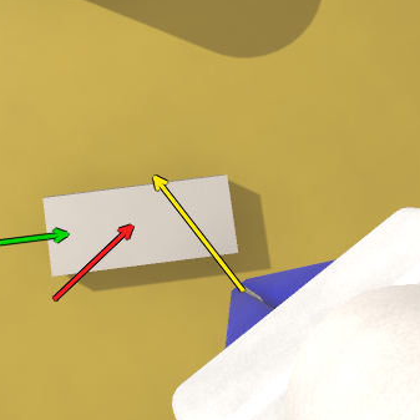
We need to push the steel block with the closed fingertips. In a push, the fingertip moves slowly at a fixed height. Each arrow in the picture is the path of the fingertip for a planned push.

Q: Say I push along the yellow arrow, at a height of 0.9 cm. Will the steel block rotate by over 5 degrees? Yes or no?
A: Yes
